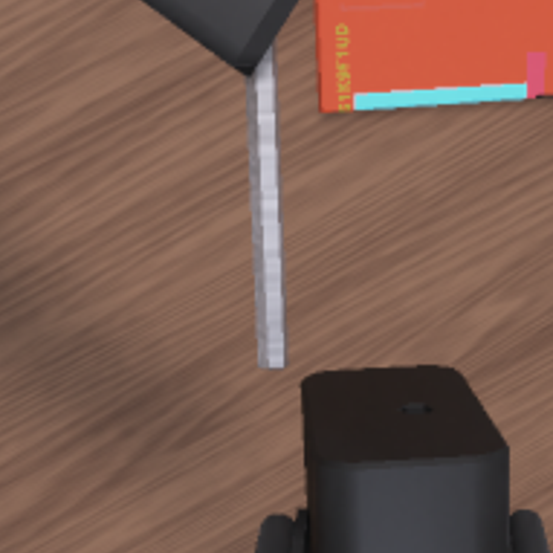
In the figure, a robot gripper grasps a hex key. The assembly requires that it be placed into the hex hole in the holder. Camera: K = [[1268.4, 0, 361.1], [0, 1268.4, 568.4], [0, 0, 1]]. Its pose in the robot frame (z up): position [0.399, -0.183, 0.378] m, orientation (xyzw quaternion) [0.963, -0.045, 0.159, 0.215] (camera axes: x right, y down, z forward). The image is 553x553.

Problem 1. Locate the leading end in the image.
(273, 367)
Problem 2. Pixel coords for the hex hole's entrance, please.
(416, 408)
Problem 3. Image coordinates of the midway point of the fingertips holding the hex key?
(278, 31)
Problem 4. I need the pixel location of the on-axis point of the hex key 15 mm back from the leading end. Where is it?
(267, 228)
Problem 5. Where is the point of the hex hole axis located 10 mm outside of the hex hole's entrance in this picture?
(415, 320)
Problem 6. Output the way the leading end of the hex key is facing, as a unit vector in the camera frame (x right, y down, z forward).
[0.02, 0.95, 0.31]
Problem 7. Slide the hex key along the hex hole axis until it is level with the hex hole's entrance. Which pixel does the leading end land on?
(276, 414)
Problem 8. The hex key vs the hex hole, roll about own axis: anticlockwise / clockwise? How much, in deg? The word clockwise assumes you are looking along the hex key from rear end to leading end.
Unclear from this view: somewhere between 4 degrees clockwise and 39 degrees anticlockwise. I'd look again from closer, or from another side.
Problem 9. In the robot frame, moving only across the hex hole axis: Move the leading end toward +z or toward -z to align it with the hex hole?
+z
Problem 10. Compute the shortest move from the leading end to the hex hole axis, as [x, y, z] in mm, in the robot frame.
[15.1, 0.2, 4.7]
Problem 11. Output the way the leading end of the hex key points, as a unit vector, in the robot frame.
[-0.04, -0.99, 0.12]
